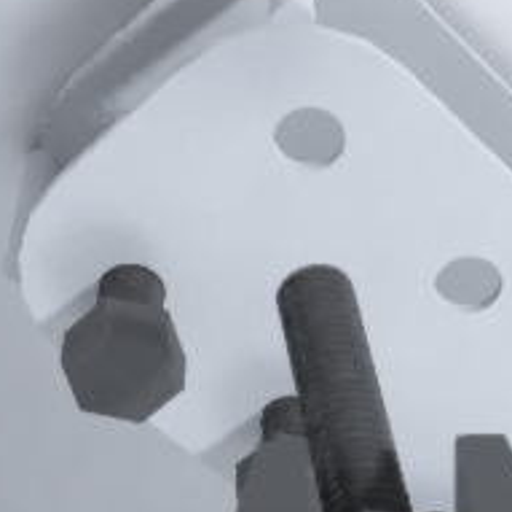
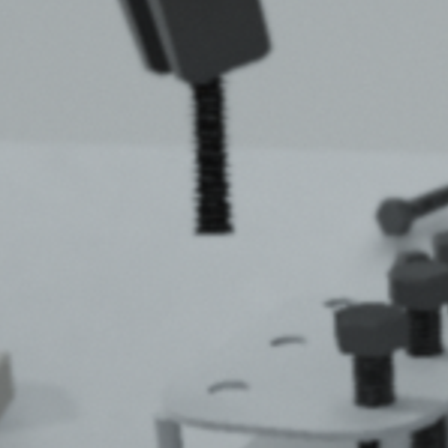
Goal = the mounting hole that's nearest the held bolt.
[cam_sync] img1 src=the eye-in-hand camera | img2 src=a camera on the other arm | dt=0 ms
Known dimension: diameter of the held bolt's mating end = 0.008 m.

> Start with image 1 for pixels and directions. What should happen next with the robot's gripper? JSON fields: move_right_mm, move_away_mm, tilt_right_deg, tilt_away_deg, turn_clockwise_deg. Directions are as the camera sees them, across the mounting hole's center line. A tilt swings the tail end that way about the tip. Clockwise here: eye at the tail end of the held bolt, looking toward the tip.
{"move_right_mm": 0.0, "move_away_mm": 0.0, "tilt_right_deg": -8, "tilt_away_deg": -6, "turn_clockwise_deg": 0}
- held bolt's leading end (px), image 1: [314, 292]
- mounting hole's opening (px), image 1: [309, 139]
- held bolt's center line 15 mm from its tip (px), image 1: [339, 396]
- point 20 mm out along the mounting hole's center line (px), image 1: [312, 237]
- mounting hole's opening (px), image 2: [228, 388]
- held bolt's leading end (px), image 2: [214, 234]
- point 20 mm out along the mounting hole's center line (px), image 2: [219, 287]
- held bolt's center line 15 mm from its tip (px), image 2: [210, 151]
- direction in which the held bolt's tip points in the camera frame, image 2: [0.02, 0.99, 0.15]
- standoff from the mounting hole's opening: 30 mm
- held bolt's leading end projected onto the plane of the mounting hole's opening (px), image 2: [228, 388]
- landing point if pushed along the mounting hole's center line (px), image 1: [309, 139]
